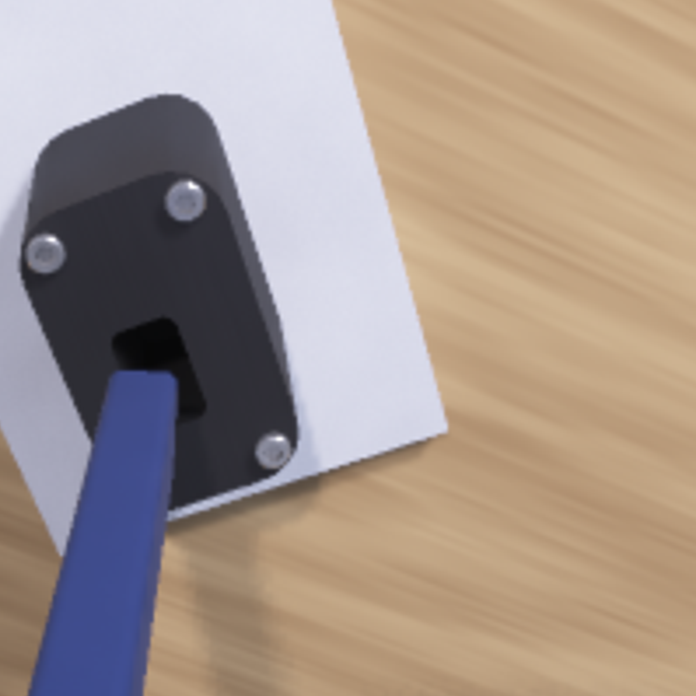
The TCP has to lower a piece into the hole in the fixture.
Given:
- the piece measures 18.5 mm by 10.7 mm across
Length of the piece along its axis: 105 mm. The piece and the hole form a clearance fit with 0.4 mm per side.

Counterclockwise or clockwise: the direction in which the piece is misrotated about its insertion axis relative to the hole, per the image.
clockwise
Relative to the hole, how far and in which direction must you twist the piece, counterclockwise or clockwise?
Twist it 22° counterclockwise.
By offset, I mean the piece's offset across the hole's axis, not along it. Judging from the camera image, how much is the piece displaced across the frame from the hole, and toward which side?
3.0 mm toward the left
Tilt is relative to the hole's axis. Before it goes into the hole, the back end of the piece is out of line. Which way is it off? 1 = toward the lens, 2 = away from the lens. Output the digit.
1
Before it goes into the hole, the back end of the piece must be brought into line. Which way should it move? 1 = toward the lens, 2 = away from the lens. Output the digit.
2
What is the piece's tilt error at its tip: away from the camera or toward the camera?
The tip is off by 7° away from the camera.
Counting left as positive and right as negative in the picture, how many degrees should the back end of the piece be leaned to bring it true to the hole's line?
-4°
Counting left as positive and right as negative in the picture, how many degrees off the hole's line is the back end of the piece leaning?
4°
